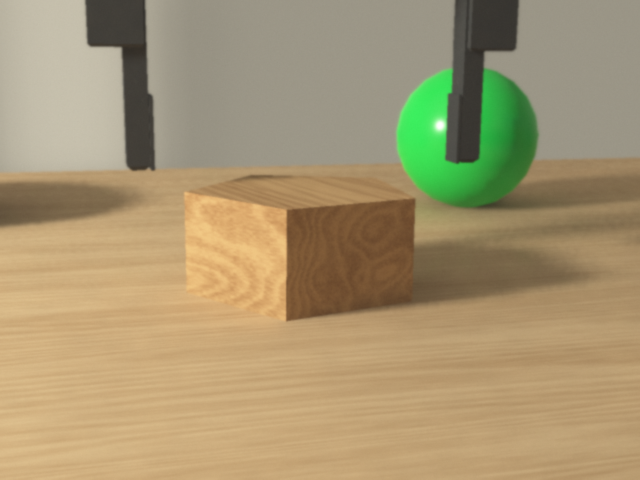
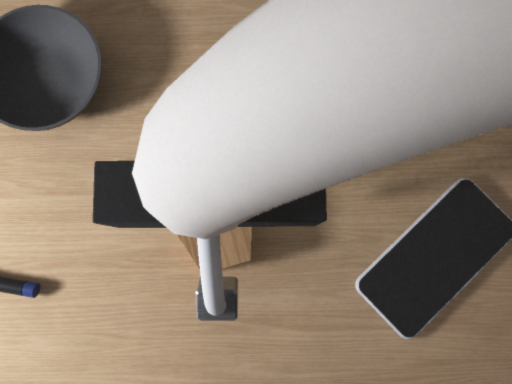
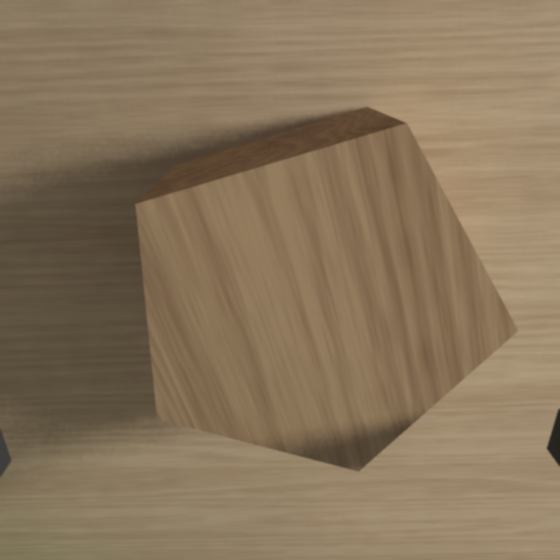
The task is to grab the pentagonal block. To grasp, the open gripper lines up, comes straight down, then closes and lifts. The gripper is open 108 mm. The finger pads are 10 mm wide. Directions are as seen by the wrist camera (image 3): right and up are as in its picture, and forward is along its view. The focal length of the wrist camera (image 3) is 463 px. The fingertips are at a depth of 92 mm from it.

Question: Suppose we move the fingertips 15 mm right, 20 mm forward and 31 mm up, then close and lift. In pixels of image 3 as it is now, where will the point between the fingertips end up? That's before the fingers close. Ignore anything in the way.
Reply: (343, 276)

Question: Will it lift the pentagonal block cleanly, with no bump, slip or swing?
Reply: Yes
